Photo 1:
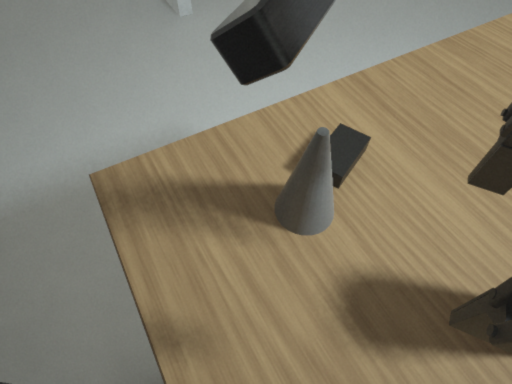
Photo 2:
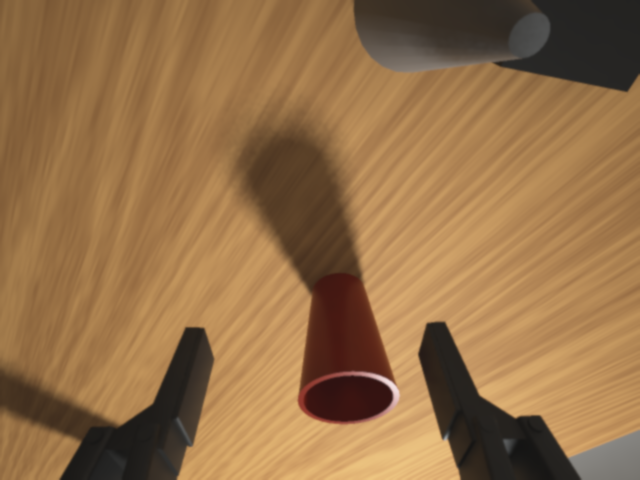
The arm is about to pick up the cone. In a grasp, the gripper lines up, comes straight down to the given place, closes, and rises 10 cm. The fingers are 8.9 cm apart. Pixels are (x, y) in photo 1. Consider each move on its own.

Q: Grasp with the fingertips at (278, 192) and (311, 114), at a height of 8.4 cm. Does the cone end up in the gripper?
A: No.

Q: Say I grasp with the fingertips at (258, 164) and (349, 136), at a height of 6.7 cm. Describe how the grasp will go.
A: It slips out as the fingers close.

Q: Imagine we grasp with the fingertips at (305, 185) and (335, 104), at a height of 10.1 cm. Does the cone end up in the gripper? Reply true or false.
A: true

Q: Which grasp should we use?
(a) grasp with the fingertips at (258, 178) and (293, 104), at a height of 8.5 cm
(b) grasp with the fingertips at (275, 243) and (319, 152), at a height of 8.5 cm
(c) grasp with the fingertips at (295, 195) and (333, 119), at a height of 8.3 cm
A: (c)

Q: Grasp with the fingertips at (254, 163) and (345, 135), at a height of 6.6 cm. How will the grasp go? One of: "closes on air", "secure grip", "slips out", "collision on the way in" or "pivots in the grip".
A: slips out

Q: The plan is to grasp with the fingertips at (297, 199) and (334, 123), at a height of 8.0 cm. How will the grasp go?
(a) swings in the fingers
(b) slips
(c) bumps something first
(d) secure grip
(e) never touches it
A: d
